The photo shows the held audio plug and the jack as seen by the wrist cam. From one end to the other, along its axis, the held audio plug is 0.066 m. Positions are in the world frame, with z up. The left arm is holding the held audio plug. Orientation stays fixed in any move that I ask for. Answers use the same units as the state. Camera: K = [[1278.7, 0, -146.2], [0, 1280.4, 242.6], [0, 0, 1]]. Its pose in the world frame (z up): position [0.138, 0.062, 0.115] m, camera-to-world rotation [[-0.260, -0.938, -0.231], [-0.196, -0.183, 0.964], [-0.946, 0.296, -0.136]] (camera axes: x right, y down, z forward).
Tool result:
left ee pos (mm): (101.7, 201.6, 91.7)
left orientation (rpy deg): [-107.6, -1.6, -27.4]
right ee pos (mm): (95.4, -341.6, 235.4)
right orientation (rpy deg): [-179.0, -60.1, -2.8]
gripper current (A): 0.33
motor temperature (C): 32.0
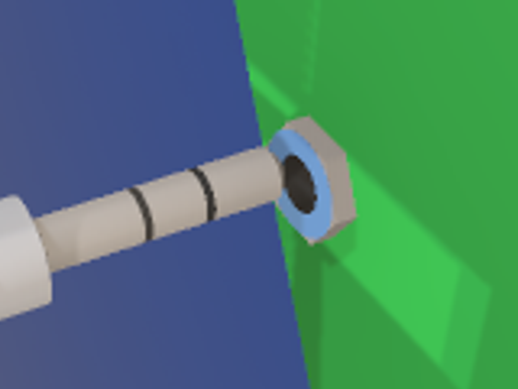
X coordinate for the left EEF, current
101.7
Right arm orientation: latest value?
[-179.0, -60.1, -2.8]
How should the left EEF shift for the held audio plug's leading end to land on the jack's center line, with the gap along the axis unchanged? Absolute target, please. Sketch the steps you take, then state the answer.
Now at (101.7, 201.6, 91.7)
Move by (-1.8, -1.7, 0.0)
x: 101.7 - 1.8 = 99.9
y: 201.6 - 1.7 = 199.9
z: 91.7 + 0.0 = 91.7
=> (99.9, 199.9, 91.7)
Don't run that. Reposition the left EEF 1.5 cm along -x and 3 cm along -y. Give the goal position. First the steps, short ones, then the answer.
Now at (101.7, 201.6, 91.7)
Move by (-15.0, -30.0, 0.0)
x: 101.7 - 15.0 = 86.7
y: 201.6 - 30.0 = 171.6
z: 91.7 + 0.0 = 91.7
=> (86.7, 171.6, 91.7)
